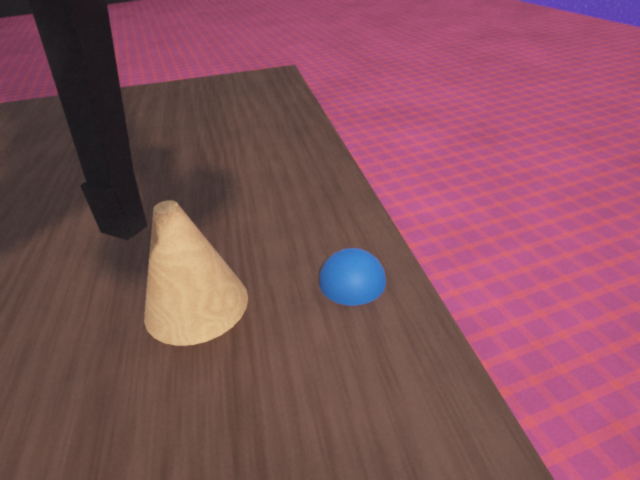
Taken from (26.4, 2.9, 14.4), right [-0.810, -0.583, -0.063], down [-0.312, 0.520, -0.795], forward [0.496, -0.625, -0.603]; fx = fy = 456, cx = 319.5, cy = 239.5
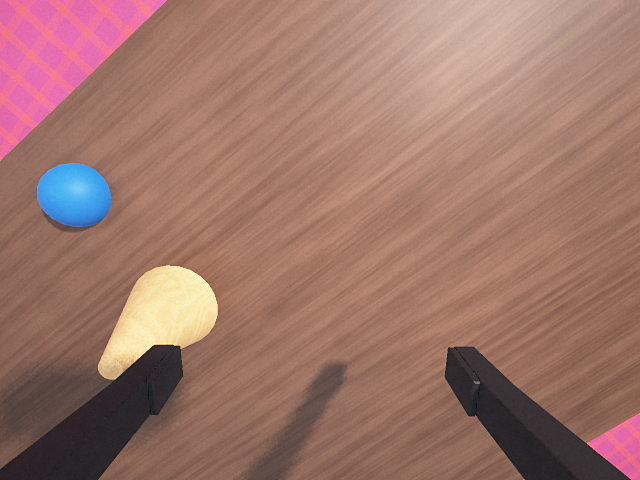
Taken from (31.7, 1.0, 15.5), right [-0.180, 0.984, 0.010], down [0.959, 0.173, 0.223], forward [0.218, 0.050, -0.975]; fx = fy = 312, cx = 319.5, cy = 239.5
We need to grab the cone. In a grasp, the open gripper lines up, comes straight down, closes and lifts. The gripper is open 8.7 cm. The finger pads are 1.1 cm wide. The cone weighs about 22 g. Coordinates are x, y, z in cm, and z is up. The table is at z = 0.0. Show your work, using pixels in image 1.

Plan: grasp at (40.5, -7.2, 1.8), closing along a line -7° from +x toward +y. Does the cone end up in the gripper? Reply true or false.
Open fingertips: (164, 216) and (282, 289)
Their height above the table: 1.8 cm
Way in: clear.
The fingers overlap it by 0.8 cm from their tips.
They only catch its edge, so the first finger pushes it aside.
Answer: false
